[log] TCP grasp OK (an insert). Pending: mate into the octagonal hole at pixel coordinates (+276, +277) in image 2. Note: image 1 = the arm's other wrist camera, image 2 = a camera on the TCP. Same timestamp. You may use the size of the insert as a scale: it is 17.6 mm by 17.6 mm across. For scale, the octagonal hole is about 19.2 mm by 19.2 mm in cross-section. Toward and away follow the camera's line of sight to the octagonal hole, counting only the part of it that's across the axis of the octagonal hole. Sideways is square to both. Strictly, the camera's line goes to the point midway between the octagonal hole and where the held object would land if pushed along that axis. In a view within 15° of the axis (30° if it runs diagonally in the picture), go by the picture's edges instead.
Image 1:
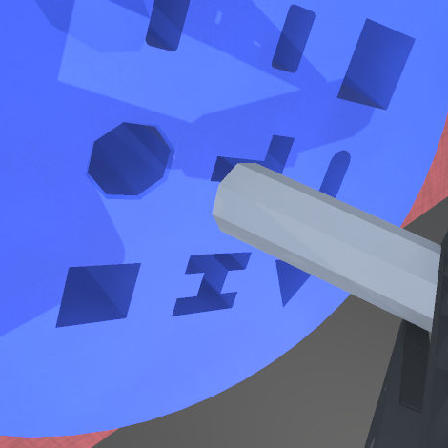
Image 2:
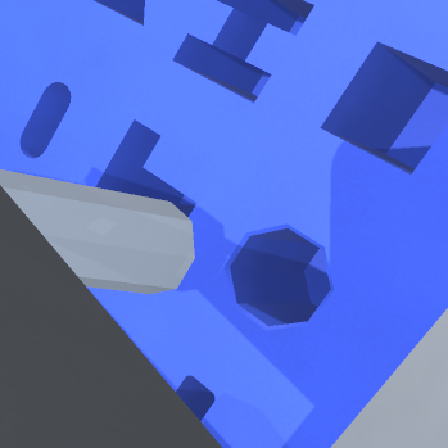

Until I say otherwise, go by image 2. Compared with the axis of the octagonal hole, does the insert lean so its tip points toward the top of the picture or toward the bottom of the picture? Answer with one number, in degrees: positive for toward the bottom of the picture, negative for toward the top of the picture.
3.8

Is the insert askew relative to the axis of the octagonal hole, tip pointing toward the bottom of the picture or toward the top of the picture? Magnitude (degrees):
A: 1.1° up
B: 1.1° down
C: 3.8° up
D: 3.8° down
D

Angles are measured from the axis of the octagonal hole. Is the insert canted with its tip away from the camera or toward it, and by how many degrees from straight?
Tip toward the camera, 17.8°

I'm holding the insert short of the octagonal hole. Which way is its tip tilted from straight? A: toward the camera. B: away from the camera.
A

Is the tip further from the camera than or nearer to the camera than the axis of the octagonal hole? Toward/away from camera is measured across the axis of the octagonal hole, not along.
further

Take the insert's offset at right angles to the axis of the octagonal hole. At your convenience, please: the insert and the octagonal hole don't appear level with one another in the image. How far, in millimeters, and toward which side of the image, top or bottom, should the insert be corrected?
Toward the bottom, 4.5 mm
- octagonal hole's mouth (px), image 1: (132, 162)
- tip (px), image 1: (238, 196)
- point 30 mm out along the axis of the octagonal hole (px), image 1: (199, 223)
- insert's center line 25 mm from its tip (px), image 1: (323, 236)
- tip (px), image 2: (159, 248)
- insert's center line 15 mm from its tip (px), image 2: (101, 239)
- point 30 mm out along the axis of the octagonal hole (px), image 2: (210, 275)
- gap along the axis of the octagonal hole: 22.9 mm
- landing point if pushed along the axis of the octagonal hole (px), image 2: (211, 252)
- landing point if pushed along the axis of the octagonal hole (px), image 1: (188, 154)
